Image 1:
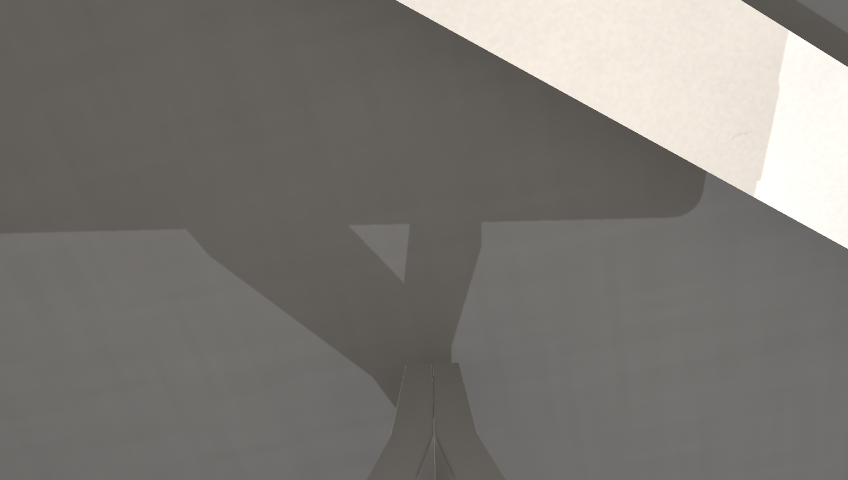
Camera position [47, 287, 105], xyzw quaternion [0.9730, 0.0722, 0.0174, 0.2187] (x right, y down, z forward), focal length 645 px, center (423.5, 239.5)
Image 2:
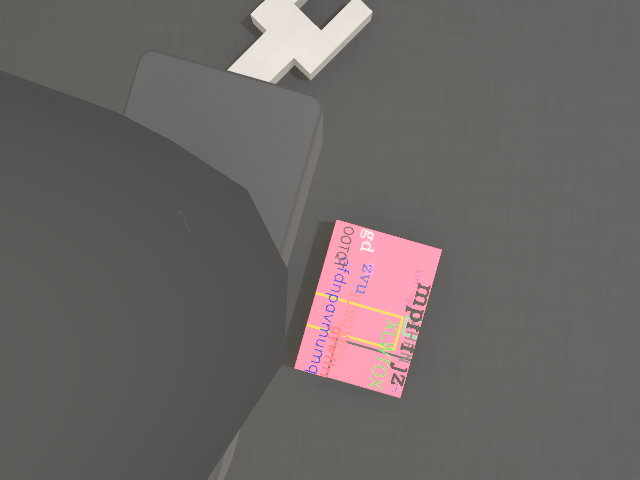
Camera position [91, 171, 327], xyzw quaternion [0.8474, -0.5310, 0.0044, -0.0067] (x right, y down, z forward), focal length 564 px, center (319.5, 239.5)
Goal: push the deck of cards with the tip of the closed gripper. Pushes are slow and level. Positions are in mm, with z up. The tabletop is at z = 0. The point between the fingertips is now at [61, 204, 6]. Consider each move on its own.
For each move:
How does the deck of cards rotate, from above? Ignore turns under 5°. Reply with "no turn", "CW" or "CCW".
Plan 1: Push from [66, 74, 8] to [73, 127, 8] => no turn
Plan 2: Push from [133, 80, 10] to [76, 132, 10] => CCW
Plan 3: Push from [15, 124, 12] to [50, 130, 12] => no turn
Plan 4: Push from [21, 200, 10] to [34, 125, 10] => CCW
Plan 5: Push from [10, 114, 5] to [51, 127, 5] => no turn
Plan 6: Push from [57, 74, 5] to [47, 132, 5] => CW
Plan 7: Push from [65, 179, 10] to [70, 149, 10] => no turn
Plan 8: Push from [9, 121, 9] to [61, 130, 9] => no turn
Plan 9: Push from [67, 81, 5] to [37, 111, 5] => CW
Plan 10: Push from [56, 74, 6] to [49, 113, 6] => CW
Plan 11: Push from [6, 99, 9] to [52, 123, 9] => no turn
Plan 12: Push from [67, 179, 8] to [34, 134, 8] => CCW
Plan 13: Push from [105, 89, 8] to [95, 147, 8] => CCW
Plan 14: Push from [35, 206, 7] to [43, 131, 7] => CCW
